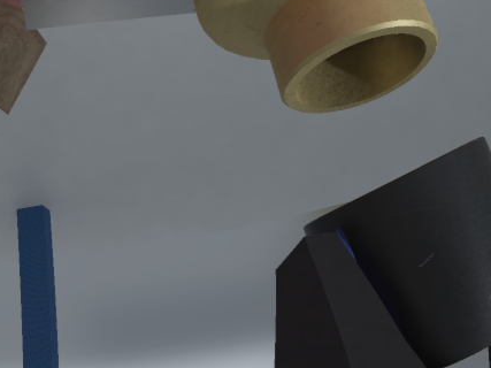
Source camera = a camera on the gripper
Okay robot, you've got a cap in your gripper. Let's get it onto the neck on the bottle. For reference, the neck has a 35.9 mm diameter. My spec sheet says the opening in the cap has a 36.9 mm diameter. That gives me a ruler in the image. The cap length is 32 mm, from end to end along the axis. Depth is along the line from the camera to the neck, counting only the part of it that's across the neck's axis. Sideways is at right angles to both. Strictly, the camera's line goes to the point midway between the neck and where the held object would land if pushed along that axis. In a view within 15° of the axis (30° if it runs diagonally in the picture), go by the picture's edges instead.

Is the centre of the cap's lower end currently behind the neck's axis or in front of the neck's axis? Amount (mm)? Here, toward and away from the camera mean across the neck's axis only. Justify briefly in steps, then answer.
Leading end at (394, 184), neck at (362, 74)
Gap along the axis ≈ 22.0 mm
Pushed straight on, it lands at (364, 82)
Its miss has a component of 8.5 px away from the viewer
Scale that way ≈ 1.8 px/mm
Offset = 8.5 / 1.8 = 4.7 mm
Final answer: behind, 4.7 mm
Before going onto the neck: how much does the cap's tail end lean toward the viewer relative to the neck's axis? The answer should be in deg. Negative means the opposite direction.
-9
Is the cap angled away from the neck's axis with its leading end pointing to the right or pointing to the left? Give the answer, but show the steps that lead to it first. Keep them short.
Leading end at (394, 184)
30 mm back along its center line: (440, 330)
If it were straight, that would be at (424, 339)
The difference has a component of 17.9 px to the right
At about 5.08 px/mm, that's 17.9 / 5.08 = 3.5 mm
Its tail end leans asin(3.5 / 30) = 7° that way, so its leading end points to the left
Final answer: left
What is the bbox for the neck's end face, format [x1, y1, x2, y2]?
[284, 25, 436, 112]
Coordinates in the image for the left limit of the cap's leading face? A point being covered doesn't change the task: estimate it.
(304, 227)
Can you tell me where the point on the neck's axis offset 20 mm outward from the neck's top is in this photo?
(391, 169)
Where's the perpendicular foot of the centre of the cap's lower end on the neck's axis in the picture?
(394, 180)
